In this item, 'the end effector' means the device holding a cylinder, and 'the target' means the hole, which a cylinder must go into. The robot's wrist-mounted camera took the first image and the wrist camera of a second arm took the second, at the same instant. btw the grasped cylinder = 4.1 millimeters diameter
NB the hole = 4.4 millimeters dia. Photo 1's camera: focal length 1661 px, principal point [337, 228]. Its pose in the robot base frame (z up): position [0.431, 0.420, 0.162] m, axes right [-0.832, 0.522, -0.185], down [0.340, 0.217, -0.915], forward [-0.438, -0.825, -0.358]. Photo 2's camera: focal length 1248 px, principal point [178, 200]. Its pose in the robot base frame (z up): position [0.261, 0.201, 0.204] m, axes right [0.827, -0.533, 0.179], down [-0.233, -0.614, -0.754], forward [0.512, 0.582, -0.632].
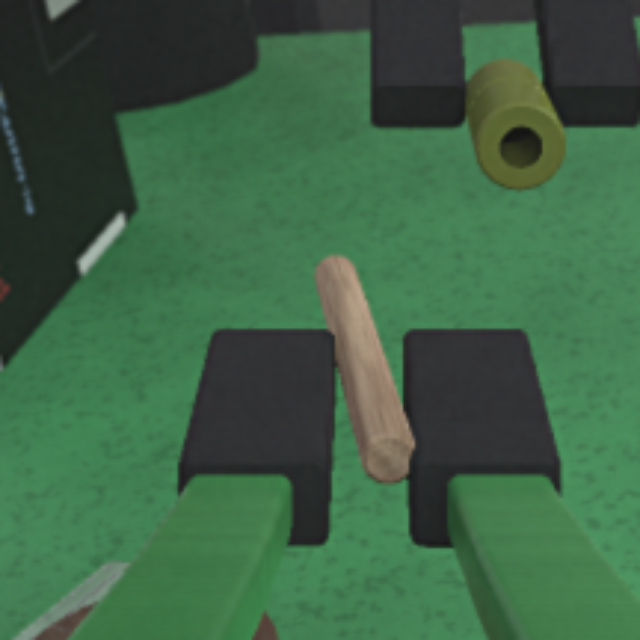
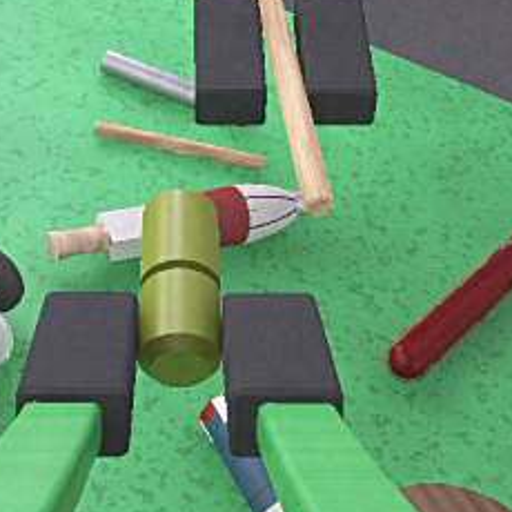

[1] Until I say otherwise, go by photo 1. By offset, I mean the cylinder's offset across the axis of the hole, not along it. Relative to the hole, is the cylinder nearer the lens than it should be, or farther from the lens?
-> Farther

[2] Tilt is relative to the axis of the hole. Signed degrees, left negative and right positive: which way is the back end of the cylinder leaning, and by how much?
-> +6°

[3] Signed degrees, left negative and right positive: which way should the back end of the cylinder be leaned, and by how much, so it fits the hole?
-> -6°

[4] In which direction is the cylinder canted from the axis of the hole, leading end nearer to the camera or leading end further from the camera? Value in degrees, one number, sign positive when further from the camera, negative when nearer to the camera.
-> +1

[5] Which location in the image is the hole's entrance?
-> [520, 147]

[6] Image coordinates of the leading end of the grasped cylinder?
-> [335, 274]

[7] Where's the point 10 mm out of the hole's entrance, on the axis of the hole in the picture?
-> [530, 172]

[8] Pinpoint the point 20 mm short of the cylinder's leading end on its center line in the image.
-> [354, 340]

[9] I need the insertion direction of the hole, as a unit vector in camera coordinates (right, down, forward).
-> [0.02, -0.29, 0.96]

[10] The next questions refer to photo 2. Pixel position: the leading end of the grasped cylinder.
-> [319, 208]

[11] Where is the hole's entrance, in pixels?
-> [180, 214]

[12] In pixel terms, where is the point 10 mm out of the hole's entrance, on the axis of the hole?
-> [180, 159]

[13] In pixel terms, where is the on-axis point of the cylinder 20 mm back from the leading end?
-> [295, 109]

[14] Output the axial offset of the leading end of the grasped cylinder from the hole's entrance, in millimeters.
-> 11 mm

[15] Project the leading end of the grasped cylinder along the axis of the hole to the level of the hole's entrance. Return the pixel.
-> [326, 269]

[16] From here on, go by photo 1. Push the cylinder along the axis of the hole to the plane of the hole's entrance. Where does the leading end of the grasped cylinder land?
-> [337, 241]
